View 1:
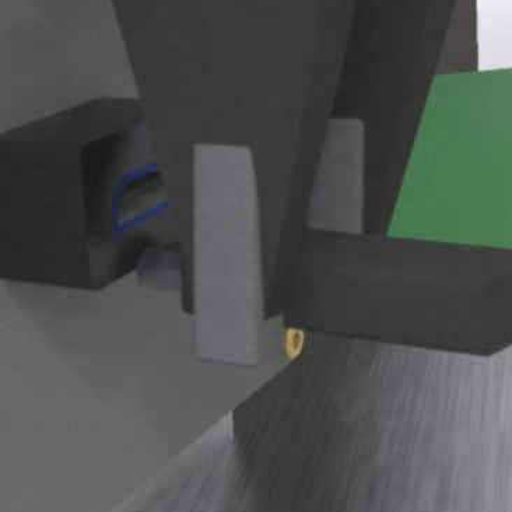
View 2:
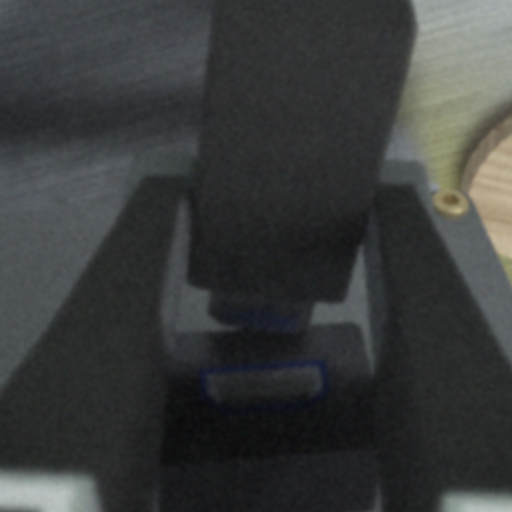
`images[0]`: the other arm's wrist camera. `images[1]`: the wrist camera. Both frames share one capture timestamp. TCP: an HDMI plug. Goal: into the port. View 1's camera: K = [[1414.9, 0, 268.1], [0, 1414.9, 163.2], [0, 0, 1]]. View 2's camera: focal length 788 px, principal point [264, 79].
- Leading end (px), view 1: [168, 259]
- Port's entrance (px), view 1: [147, 191]
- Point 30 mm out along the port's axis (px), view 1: [360, 209]
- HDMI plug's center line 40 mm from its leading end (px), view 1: [446, 293]
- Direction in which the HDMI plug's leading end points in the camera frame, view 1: [-0.84, -0.06, 0.55]
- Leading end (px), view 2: [258, 317]
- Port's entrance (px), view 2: [265, 387]
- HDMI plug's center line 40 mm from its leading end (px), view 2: [302, 76]
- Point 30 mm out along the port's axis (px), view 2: [270, 214]
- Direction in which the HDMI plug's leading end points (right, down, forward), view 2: [-0.12, 0.82, 0.57]
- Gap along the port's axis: 2.4 mm
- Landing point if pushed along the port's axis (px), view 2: [258, 329]
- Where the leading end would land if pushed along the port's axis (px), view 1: [153, 258]

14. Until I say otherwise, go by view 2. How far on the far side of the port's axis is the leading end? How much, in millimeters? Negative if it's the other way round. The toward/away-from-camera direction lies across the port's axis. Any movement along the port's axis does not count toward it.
9.0

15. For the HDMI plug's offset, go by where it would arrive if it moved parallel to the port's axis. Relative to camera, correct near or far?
Near

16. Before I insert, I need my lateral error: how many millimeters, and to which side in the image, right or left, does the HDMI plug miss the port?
1.1 mm, left

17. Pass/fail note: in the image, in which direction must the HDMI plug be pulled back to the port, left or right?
Right

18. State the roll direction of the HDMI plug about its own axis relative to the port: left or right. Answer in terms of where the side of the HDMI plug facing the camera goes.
Left

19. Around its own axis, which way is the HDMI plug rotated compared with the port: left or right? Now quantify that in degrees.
Left, 7 degrees

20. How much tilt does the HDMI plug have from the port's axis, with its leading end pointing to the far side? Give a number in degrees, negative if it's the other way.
1
